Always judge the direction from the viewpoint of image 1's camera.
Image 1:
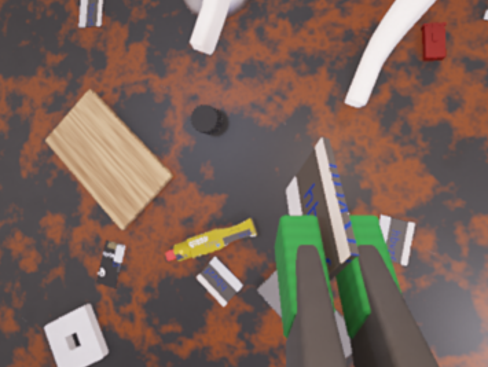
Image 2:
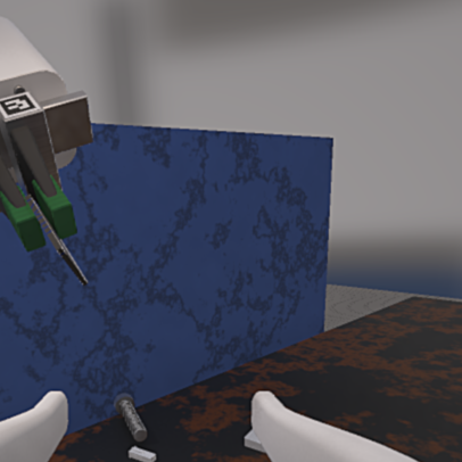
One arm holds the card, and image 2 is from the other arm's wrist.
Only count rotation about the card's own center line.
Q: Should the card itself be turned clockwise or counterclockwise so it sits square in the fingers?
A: Counterclockwise

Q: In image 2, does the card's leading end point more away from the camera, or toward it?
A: Toward

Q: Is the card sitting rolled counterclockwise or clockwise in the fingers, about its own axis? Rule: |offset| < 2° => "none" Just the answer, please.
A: Clockwise
